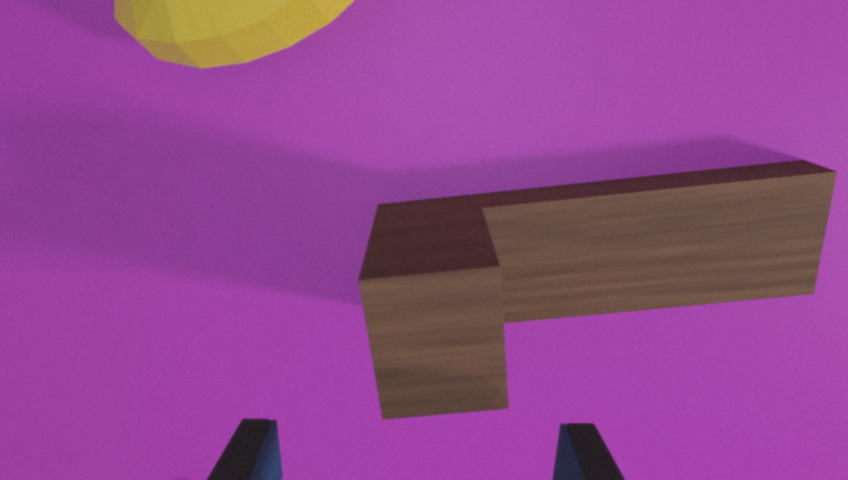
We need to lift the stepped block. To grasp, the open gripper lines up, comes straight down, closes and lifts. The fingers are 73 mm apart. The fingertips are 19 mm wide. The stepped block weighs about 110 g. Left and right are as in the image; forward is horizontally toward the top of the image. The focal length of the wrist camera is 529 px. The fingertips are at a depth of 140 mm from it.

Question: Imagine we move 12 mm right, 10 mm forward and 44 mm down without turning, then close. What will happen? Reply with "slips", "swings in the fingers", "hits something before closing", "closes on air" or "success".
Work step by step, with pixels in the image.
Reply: Open fingertips: (346, 328) and (564, 331)
Their height above the table: 28 mm
Way in: clear.
The fingers overlap it by 33 mm from their tips.
Width at the pads: 37 mm
Once gripped, the pads press on it head-on.
Weight: about 110 g
Center of mass: (535, 269), 39 mm horizontally from the middle of where it's gripped
The pads can hold that.
Answer: success

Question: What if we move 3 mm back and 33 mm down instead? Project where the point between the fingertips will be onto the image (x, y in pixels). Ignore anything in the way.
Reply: (419, 381)

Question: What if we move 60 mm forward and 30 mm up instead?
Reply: (414, 307)

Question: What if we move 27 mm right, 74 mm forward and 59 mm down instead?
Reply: (505, 128)

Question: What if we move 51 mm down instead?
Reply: (419, 342)

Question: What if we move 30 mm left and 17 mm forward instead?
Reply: (298, 397)

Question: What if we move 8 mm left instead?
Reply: (388, 451)
